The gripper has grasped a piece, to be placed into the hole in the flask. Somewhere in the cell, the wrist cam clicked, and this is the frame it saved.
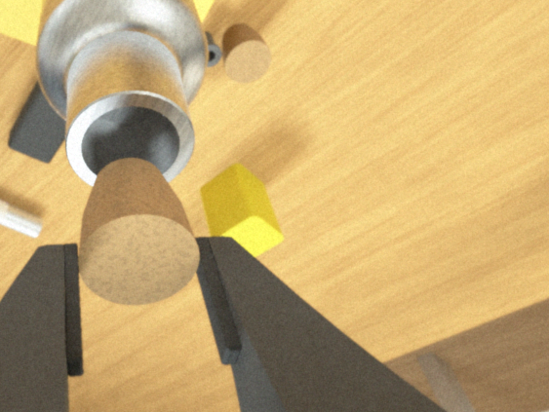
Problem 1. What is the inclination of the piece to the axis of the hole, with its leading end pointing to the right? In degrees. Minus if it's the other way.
-1.3
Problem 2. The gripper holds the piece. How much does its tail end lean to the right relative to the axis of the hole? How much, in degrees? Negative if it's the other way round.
+1.3
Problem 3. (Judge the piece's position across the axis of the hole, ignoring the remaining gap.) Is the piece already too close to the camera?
No
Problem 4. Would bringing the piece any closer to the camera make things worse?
No
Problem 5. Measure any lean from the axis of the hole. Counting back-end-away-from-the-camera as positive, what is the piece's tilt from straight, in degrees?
-9.9 degrees
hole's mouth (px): (130, 148)
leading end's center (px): (129, 189)
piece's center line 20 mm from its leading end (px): (137, 251)
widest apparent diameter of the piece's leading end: 72 px
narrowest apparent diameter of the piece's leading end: 60 px
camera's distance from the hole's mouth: 10.1 cm
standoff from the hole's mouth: 5.1 mm
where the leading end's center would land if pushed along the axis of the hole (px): (127, 173)
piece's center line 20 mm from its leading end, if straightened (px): (136, 264)
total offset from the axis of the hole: 6.8 mm
